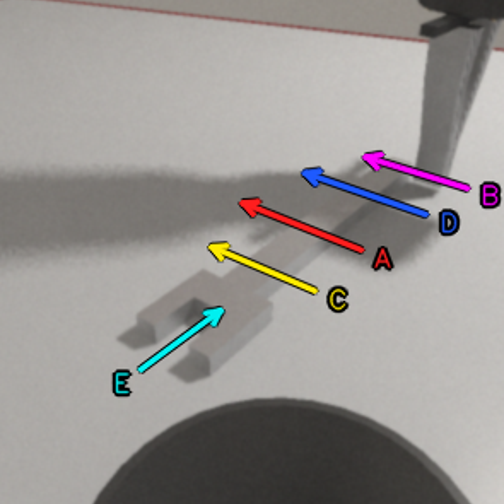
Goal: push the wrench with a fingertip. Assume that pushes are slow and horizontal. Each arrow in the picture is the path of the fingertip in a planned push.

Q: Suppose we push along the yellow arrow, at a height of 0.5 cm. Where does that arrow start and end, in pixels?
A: From [315, 290] to [211, 246]

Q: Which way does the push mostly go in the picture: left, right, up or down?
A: left

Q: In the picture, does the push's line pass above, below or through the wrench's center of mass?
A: Below it

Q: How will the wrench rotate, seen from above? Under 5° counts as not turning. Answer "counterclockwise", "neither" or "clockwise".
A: clockwise
